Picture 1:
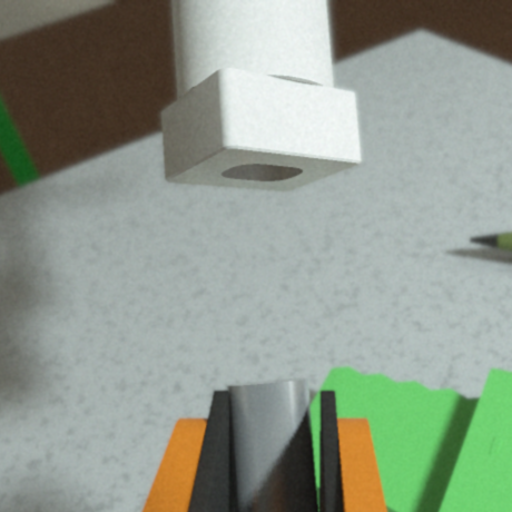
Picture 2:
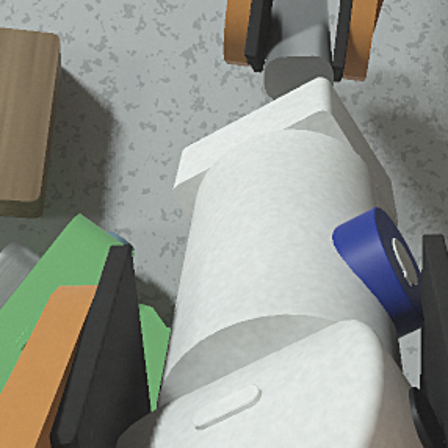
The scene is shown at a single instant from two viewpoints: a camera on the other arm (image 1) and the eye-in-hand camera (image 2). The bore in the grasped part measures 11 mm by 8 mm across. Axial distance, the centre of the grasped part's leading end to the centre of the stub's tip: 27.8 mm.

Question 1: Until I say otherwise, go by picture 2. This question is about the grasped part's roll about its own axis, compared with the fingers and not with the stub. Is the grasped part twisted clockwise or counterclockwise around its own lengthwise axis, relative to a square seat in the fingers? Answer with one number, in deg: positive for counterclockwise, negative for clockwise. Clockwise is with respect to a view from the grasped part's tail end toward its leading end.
28.1
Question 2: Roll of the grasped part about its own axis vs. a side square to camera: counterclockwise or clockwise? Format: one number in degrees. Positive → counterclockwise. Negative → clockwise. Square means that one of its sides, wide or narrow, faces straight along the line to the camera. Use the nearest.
31.7
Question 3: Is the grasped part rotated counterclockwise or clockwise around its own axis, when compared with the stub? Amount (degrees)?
counterclockwise, 28.1°
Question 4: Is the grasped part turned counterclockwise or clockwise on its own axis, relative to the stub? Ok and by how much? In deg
counterclockwise, 28.1°
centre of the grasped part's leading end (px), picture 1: (262, 173)
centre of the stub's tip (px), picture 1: (267, 381)
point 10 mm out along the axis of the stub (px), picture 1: (261, 305)
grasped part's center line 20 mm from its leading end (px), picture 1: (252, 31)
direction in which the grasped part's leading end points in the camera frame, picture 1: [0.08, 0.99, -0.11]
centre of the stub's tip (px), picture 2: (298, 79)
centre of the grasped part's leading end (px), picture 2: (287, 168)
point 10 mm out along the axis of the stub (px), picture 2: (298, 107)
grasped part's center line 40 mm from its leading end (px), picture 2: (282, 385)
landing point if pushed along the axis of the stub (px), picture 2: (289, 80)
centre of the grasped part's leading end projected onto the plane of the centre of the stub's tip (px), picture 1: (277, 380)
